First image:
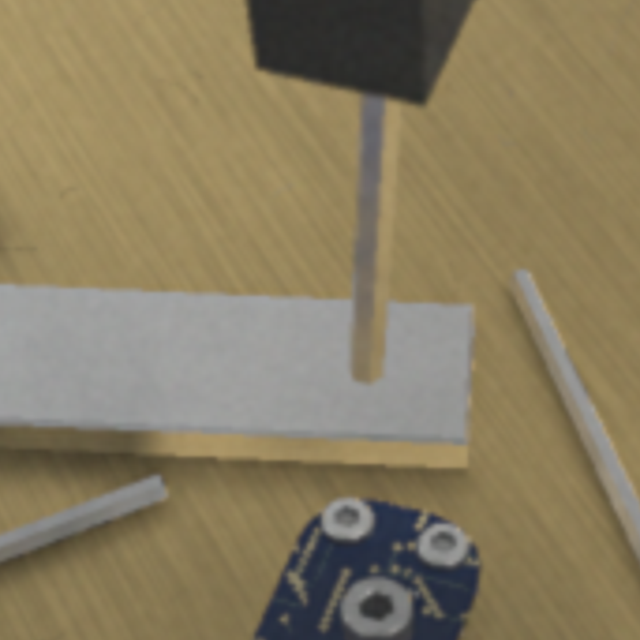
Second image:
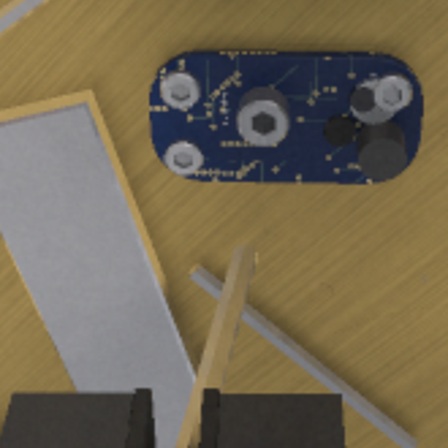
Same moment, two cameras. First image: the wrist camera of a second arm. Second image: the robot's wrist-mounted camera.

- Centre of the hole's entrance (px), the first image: (376, 604)
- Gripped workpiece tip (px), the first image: (366, 373)
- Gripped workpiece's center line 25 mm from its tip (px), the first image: (378, 129)
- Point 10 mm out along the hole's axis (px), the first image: (373, 552)
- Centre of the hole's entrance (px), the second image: (262, 124)
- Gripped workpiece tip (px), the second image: (246, 253)
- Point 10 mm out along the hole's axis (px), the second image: (260, 156)
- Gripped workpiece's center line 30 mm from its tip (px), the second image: (207, 391)
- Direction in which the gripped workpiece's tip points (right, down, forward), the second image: [0.14, -0.54, 0.83]
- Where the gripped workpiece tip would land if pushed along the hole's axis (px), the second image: (255, 125)
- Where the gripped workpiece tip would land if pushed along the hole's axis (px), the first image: (379, 597)
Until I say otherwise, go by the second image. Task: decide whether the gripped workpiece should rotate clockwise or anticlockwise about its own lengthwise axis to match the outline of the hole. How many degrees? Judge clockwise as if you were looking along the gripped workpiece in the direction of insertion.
Hard to tell from this view: probably between 9° clockwise and 22° anticlockwise. I'd look again from closer, or from another side.
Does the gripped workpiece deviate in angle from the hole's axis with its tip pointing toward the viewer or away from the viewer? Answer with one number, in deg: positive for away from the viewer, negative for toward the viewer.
3
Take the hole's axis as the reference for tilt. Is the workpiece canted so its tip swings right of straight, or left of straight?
Right
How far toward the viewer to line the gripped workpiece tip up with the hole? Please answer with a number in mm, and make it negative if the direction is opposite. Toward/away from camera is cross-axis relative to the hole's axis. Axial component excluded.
0.1
